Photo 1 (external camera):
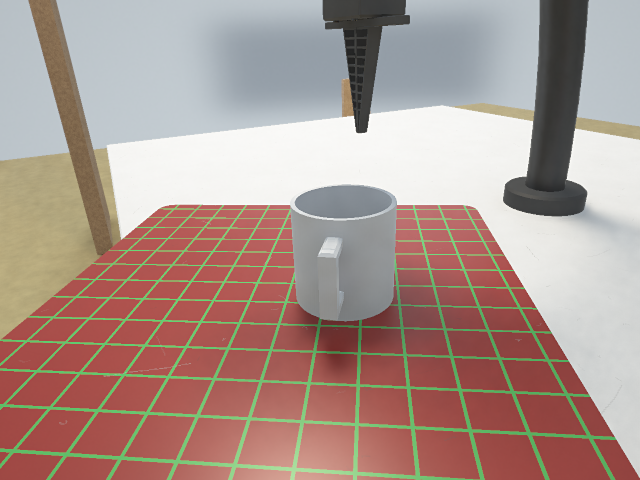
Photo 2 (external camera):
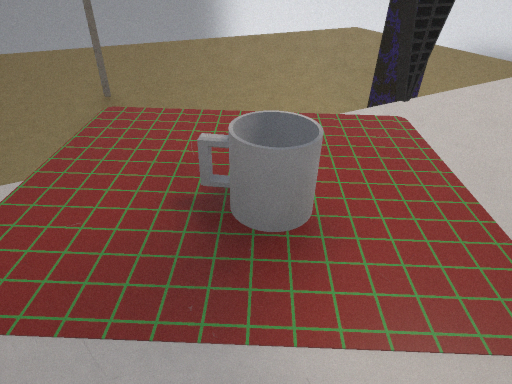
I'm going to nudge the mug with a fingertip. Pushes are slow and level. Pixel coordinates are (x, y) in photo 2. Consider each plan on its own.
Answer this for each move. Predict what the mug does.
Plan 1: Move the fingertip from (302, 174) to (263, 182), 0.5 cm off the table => It slides, and turns counterclockwise by about 35° (seen from above).
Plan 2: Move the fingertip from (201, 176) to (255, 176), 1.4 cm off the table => It slides, and turns clockwise by about 20° (seen from above).
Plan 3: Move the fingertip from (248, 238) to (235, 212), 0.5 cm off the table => It slides, and turns clockwise by about 20° (seen from above).
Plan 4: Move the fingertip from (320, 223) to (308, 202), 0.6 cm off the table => It slides, and turns counterclockwise by about 15° (seen from above).
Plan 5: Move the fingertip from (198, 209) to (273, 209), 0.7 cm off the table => It slides, and turns counterclockwise by about 35° (seen from above).
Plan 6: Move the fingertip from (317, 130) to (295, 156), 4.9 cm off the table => It slides, and turns clockwise by about 20° (seen from above).
